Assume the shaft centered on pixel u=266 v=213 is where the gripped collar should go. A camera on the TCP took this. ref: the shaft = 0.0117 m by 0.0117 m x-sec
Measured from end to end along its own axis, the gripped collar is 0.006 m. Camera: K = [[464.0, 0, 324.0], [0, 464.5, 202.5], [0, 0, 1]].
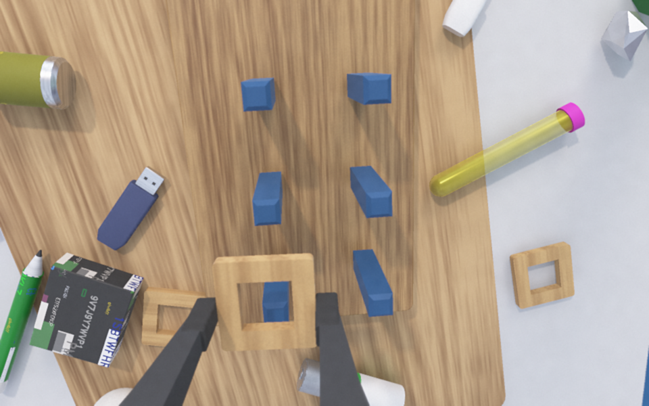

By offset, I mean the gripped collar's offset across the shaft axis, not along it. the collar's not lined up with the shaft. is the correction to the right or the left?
to the left
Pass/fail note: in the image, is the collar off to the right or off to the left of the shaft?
Off to the right
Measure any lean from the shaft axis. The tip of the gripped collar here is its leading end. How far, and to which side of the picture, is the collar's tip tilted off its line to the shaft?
3° to the right
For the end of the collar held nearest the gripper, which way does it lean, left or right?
left
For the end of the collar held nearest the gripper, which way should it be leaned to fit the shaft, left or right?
right
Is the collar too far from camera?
Yes
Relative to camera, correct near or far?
Near
